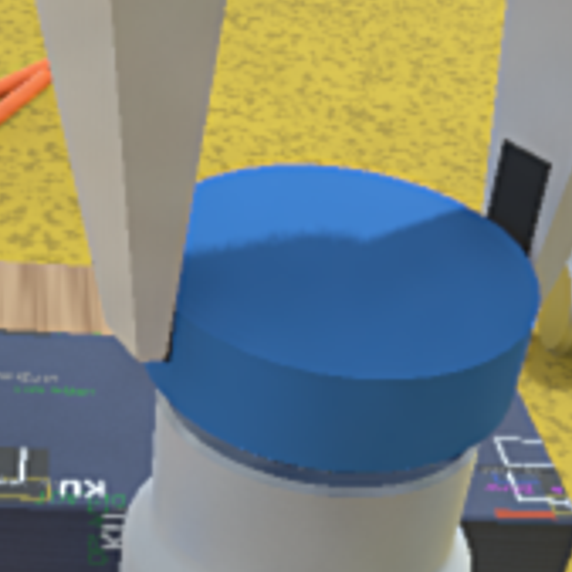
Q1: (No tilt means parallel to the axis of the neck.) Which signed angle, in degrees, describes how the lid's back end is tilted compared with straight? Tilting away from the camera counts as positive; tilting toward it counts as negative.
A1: -5°

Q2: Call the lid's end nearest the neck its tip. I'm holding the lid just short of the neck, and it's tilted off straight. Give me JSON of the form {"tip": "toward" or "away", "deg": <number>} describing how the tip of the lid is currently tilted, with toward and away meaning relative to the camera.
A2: {"tip": "away", "deg": 5}
